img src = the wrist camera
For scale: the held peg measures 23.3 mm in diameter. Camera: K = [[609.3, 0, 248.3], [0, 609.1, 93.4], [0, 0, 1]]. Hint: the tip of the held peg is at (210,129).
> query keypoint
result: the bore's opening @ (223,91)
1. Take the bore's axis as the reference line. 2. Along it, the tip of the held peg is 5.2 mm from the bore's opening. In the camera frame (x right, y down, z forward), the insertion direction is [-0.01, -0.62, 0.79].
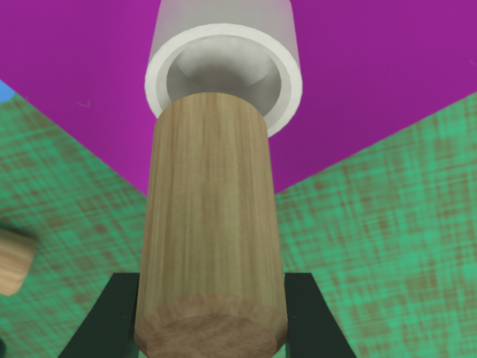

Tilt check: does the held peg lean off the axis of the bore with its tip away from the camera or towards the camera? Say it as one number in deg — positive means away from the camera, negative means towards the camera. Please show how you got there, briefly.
Tip at (210,129)
30 mm back along its center line: (211,249)
If it were straight, that would be at (204,246)
The difference has a component of 3.5 px away from the camera
At about 3.71 px/mm, that's 3.5 / 3.71 = 0.9 mm
Its back end leans asin(0.9 / 30) = 2° that way, so its tip points towards the camera
=> -2
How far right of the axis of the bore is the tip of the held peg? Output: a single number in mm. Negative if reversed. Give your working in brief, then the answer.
Tip at (210,129), bore at (223,91)
Gap along the axis ≈ 5.2 mm
Pushed straight in, it lands at (211,113)
Its miss has a component of 11.2 px left
Scale that way ≈ 4.72 px/mm
Offset = 11.2 / 4.72 = 2.4 mm
=> -2.4
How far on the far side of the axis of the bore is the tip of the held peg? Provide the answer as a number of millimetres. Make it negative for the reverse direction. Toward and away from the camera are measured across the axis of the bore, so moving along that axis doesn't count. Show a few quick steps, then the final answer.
Tip at (210,129), bore at (223,91)
Gap along the axis ≈ 5.2 mm
Pushed straight in, it lands at (211,113)
Its miss has a component of 21.8 px away from the camera
Scale that way ≈ 3.67 px/mm
Offset = 21.8 / 3.67 = 5.9 mm
=> 5.9
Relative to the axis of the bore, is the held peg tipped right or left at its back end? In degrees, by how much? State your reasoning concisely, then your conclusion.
Tip at (210,129)
30 mm back along its center line: (211,249)
If it were straight, that would be at (204,246)
The difference has a component of 7.4 px right
At about 5.89 px/mm, that's 7.4 / 5.89 = 1.3 mm
Its back end leans asin(1.3 / 30) = 2° that way, so its tip points left
=> 2° right
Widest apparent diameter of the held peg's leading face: 93 px
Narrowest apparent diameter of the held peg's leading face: 67 px
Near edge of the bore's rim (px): (226,43)
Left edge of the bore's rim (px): (165,89)
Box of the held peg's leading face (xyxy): [164, 93, 256, 161]
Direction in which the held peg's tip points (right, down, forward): [-0.05, -0.64, 0.77]
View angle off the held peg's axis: 43°
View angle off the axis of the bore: 38°
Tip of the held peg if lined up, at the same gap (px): (223,107)
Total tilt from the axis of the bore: 3°
